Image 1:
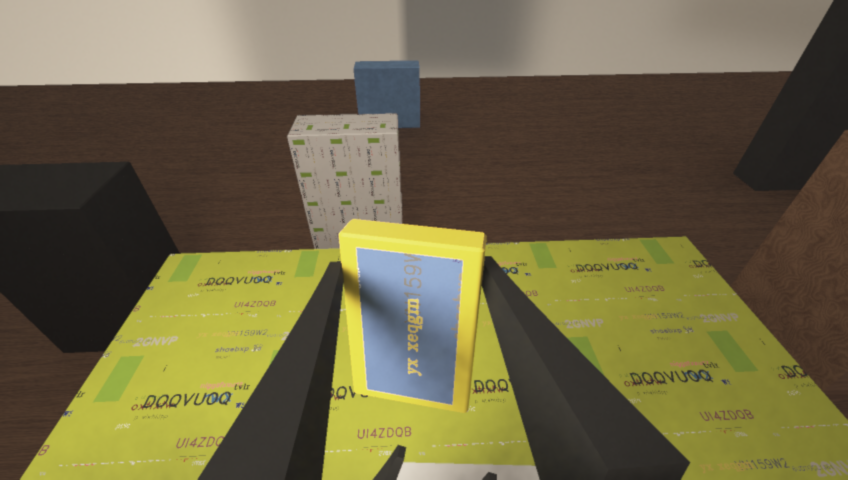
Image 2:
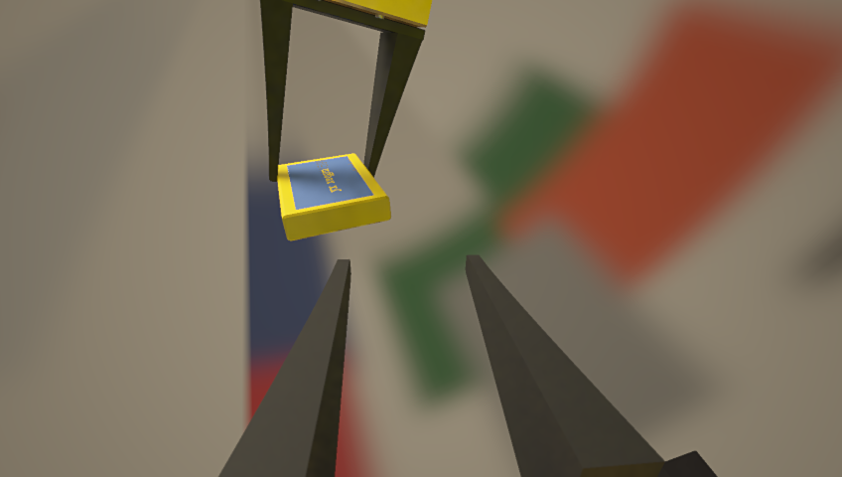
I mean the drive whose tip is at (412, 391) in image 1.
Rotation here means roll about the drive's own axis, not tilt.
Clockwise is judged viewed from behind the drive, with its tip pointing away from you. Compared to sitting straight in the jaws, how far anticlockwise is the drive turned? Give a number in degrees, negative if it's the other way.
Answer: -17
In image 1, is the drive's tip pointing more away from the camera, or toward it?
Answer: away
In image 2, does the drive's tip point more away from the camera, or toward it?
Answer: toward
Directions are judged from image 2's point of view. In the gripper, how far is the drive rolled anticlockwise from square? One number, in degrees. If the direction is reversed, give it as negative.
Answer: 17
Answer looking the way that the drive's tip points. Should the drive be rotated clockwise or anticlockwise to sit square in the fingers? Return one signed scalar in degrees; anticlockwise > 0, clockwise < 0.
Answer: 17
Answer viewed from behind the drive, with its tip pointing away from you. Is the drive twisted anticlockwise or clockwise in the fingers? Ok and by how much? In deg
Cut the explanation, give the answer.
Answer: 17° clockwise
